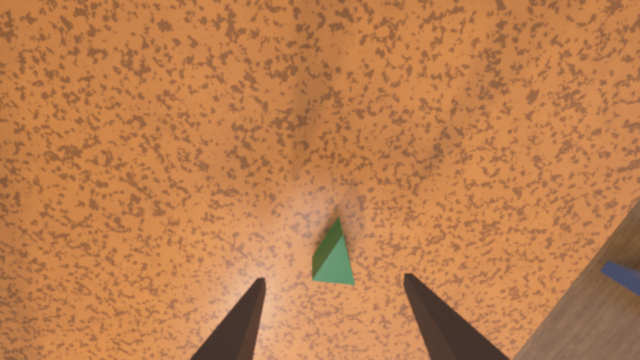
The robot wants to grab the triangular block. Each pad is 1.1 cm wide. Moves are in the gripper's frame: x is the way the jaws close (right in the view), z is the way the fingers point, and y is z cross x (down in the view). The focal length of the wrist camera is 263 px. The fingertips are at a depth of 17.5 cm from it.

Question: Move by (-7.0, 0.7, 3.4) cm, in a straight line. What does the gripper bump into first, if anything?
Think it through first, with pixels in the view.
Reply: Path of the gripper's tip: (334, 281) to (244, 261)
Height above the table: 5.3 cm to 1.8 cm
After 4.9 cm, a finger hits the triangular block at (340, 261).
Answer: The triangular block

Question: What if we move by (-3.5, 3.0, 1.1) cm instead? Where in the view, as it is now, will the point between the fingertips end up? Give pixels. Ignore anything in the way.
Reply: (287, 305)

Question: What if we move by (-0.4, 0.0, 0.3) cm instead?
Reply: (328, 278)

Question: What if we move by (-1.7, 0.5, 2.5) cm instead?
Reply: (309, 264)

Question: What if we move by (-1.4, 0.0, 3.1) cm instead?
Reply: (313, 254)

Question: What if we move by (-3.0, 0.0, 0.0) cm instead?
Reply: (290, 282)

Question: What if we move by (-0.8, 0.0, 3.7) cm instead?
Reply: (321, 249)
